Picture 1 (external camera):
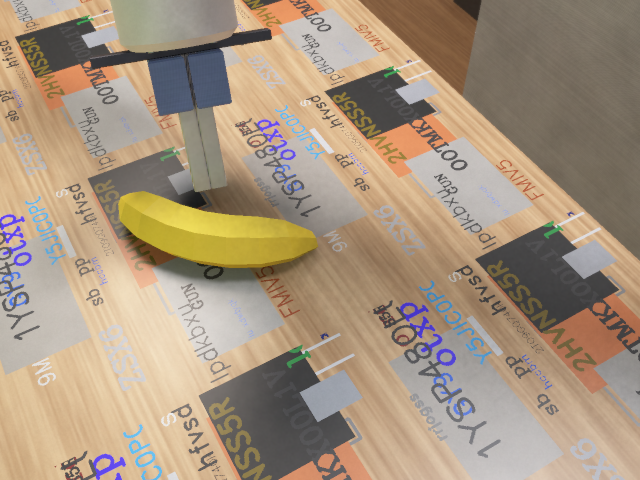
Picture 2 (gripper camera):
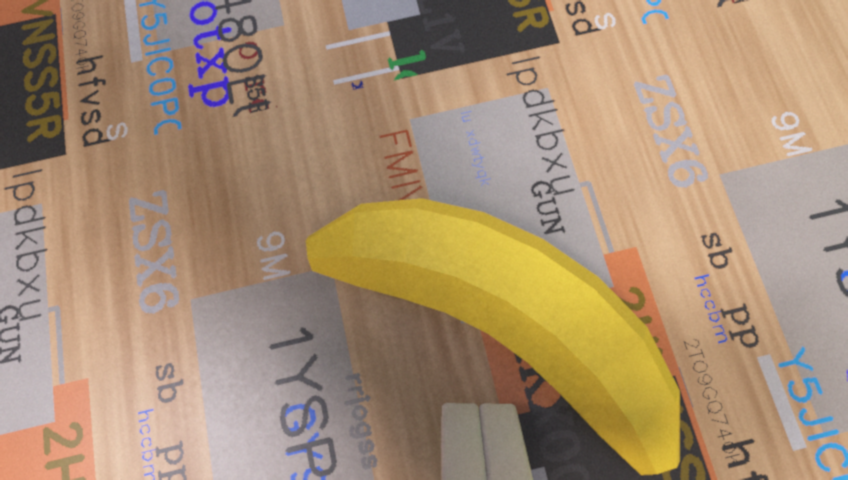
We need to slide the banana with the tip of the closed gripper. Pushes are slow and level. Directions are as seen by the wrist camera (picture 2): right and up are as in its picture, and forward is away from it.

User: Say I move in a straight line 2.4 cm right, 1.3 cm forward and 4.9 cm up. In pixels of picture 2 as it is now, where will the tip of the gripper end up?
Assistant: [553, 255]

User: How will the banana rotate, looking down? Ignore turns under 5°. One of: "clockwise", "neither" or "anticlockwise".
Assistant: anticlockwise

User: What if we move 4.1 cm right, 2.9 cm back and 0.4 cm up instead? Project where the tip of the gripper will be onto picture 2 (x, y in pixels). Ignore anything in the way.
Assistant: [677, 465]

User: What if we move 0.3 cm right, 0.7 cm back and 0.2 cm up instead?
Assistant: [492, 437]

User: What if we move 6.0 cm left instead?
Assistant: [259, 436]

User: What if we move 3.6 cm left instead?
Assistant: [346, 436]
